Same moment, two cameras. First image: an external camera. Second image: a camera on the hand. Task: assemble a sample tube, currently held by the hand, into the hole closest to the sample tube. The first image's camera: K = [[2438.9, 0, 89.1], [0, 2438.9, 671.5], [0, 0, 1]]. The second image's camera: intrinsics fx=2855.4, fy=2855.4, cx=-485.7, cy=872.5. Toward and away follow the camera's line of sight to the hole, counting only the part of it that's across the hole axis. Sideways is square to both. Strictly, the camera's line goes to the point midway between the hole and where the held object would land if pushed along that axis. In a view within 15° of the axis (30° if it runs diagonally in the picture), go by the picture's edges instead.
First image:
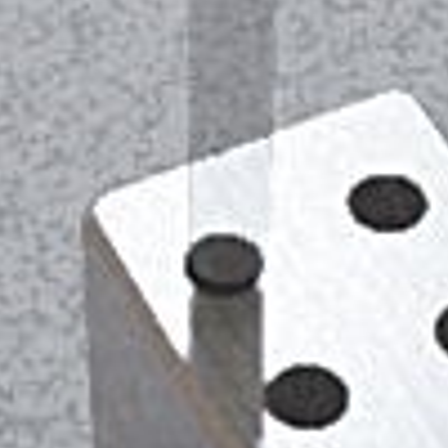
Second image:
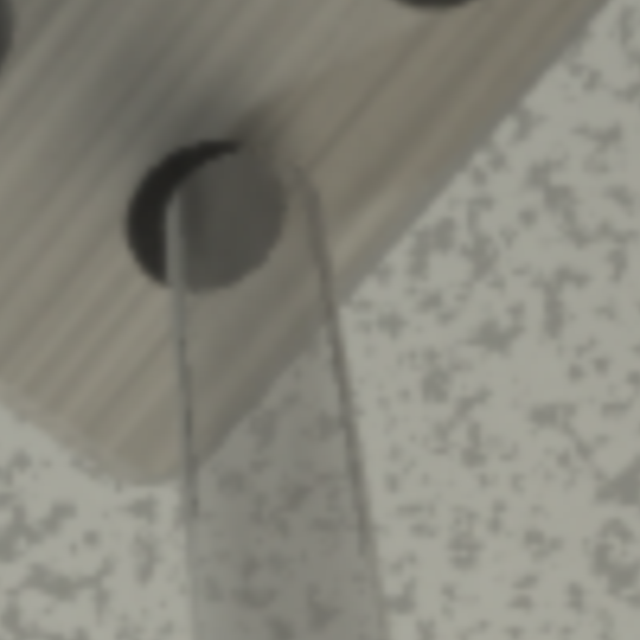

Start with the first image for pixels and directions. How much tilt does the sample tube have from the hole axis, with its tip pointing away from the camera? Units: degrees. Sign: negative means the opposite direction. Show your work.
Tip at (228, 257)
20 mm back along its center line: (230, 101)
If it were straight, that would be at (231, 122)
The difference has a component of 23.6 px further from the camera
At about 7.49 px/mm, that's 23.6 / 7.49 = 3.2 mm
Its rear end leans asin(3.2 / 20) = 9° that way, so its tip points nearer to the camera
Final answer: -9
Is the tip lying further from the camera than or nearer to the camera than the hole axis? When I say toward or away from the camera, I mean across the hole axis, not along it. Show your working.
The first image: tip at (228, 257), hole at (223, 264)
The second image: tip at (242, 216), hole at (205, 217)
Let g be the gap along the axis, d the offset away from the first image's camera, and s the offset to the right in the first image
s ≈ 0.5 mm
In the first image it looks 0.7 mm out along the axis: 0.65 g + 0.76 d = 0.7
In the second image it looks 1.8 mm across the axis (right is positive): -1.0 d + 0.03 s = 1.8
Solving: g = 3.2 mm, d = -1.8 mm
Final answer: nearer
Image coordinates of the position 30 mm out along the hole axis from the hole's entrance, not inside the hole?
(227, 58)
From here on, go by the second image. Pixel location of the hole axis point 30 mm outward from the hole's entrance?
(321, 449)
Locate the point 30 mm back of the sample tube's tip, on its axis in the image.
(274, 498)
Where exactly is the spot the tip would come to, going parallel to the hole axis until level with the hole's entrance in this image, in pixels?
(231, 195)
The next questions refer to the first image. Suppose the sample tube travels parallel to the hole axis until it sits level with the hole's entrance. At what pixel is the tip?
(227, 277)
